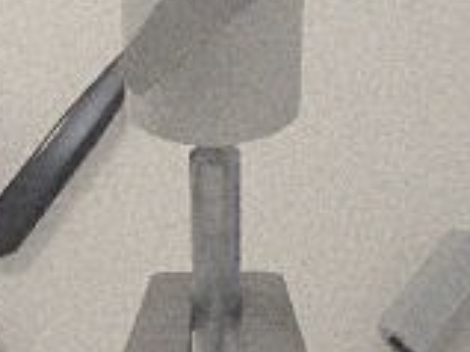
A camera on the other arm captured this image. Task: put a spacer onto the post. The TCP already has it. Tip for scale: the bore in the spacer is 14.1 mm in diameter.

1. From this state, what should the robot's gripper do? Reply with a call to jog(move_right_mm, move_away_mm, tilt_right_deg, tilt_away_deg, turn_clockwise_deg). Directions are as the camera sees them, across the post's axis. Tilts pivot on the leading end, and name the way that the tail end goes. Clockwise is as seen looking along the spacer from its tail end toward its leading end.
jog(0.1, 0.1, 0, 0, 0)
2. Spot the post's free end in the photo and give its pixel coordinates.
(215,143)
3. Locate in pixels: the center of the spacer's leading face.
(213,105)
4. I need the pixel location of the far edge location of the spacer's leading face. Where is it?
(213,70)
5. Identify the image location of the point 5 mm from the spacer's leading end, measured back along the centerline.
(213,70)
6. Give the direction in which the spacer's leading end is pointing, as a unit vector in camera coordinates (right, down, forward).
[0.00, 0.94, 0.33]
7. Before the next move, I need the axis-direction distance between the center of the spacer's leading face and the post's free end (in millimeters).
6 mm
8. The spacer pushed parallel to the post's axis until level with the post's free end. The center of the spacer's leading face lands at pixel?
(214,144)
